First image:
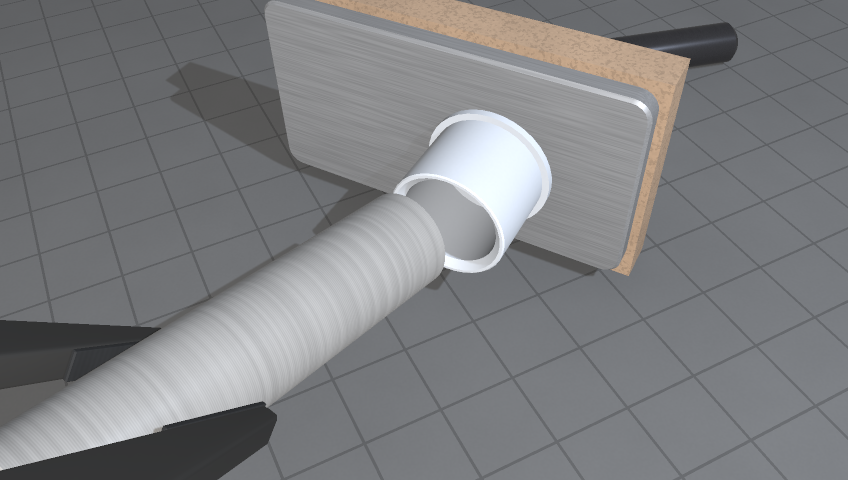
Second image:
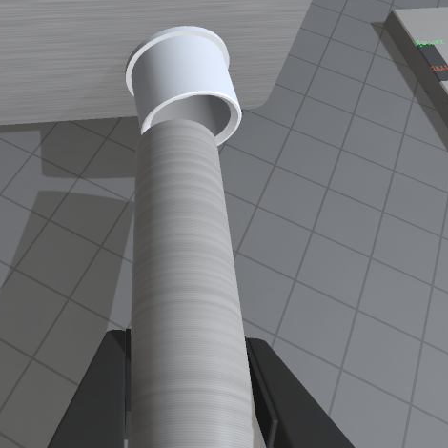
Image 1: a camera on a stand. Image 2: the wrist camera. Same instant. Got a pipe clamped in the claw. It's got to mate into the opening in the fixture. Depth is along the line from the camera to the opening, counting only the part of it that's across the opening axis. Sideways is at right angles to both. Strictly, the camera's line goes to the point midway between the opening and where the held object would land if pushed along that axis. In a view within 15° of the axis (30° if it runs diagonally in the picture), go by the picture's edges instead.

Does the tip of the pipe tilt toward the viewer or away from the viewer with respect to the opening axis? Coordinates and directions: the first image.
Away
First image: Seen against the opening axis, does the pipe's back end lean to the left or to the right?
Left
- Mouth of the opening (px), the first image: (445, 226)
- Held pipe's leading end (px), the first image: (405, 238)
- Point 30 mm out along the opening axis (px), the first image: (389, 302)
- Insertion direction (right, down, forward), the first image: [0.48, -0.64, 0.61]
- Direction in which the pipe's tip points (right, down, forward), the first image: [0.61, -0.43, 0.66]
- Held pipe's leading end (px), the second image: (176, 150)
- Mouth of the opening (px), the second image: (191, 127)
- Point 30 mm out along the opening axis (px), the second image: (210, 203)
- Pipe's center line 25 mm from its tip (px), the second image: (179, 209)
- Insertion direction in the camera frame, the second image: [-0.12, -0.85, 0.52]
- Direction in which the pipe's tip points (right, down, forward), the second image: [0.04, -0.74, 0.67]
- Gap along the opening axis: 9.6 mm
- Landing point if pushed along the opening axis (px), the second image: (171, 127)
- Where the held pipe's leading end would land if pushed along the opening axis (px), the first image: (422, 216)
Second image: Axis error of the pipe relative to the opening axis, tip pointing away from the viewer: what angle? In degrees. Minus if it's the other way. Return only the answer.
13
